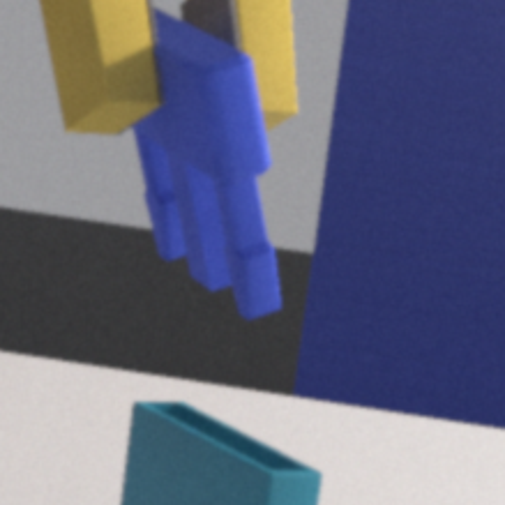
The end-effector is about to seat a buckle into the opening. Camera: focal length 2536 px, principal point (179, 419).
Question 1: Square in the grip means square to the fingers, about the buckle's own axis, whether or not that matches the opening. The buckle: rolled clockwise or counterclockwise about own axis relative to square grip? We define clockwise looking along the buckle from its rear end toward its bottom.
Clockwise
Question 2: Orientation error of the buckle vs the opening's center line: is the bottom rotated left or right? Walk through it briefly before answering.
Bottom at (218, 280)
30 mm back along its center line: (180, 90)
If it were straight, that would be at (244, 78)
The difference has a component of 61.1 px left
At about 6.92 px/mm, that's 61.1 / 6.92 = 8.8 mm
Its rear end leans asin(8.8 / 30) = 17° that way, so its bottom points right
Answer: Right
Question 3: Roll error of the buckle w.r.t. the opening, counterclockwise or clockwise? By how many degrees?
Clockwise, 6°
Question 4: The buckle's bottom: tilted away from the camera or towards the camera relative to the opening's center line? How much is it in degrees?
Away, 14°
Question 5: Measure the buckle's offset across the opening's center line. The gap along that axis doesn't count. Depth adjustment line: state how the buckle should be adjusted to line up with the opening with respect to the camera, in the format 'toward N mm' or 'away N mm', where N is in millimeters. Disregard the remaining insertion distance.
toward 7.9 mm
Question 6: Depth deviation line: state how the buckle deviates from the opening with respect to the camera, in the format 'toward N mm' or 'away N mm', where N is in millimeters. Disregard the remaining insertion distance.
away 7.9 mm
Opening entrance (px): (224, 435)
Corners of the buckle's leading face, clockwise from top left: (158, 254), (189, 243), (282, 307), (248, 319)
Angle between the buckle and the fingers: 37°
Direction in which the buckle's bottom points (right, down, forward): [0.19, 0.88, 0.44]
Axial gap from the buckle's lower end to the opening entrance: 21.5 mm
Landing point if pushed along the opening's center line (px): (200, 419)
